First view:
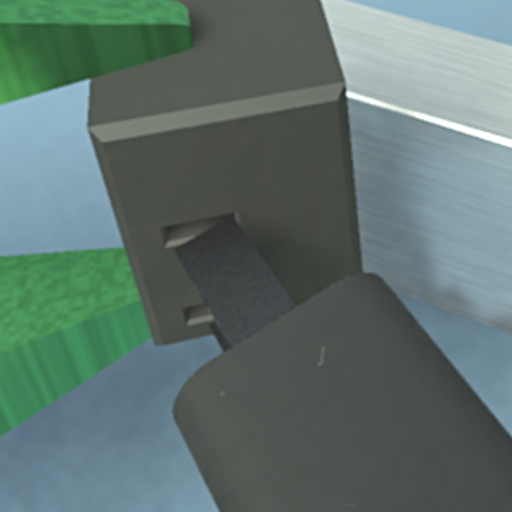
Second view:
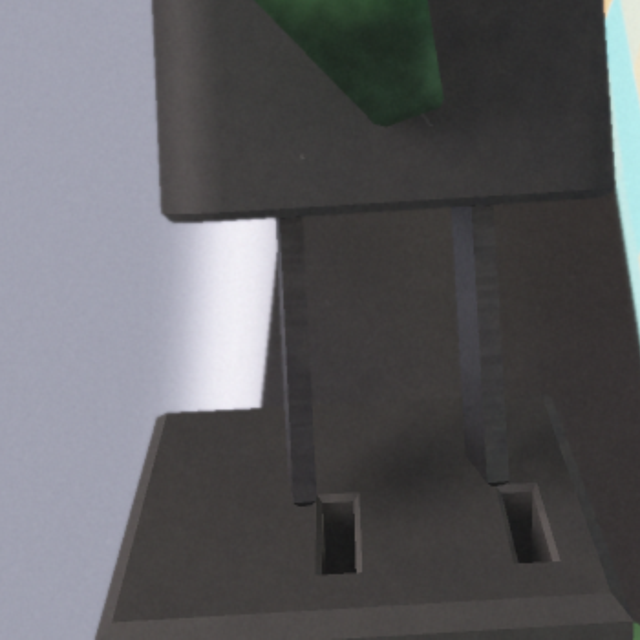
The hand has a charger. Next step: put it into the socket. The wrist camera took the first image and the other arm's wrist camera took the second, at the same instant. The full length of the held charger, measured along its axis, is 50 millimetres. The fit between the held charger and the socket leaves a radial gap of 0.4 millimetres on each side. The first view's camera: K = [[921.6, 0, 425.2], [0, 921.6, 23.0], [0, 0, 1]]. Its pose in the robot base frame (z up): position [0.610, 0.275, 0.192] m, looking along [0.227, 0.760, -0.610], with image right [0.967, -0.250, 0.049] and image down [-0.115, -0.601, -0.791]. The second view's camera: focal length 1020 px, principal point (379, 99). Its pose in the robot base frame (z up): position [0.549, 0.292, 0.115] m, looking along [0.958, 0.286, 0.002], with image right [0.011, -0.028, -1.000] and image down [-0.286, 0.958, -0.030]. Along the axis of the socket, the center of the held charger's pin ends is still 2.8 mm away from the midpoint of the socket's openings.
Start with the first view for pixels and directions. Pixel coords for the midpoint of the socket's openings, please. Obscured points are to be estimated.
(211, 270)
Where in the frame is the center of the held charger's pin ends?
(220, 274)
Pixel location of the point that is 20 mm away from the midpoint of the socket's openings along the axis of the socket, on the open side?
(226, 443)
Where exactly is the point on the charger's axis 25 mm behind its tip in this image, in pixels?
(342, 467)
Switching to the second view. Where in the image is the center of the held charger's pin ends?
(395, 482)
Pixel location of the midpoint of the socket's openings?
(432, 526)
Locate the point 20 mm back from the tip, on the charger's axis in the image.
(379, 186)
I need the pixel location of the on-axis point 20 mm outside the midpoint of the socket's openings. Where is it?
(427, 255)
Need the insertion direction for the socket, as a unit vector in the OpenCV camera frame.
[0.03, 0.96, 0.29]
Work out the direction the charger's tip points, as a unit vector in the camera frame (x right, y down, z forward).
[0.05, 1.00, -0.05]
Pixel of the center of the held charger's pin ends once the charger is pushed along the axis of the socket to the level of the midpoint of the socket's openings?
(396, 516)
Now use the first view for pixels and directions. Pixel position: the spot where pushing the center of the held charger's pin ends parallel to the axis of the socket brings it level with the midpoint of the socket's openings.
(218, 253)
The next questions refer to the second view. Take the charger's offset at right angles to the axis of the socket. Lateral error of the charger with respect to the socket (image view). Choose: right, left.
Left
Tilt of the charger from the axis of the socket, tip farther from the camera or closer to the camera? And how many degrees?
Closer, 20 degrees
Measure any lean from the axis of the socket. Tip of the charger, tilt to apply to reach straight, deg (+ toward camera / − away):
-20°
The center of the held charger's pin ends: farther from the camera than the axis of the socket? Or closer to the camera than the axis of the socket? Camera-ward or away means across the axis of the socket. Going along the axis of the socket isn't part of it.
Farther
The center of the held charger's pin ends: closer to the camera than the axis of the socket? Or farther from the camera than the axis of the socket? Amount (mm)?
Farther, 1.0 mm
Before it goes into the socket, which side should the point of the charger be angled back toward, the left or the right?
It should be angled back toward the left.
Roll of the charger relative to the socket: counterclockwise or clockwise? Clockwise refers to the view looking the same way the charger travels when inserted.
Counterclockwise
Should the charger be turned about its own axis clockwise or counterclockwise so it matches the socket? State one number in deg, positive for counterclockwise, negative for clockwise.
-6
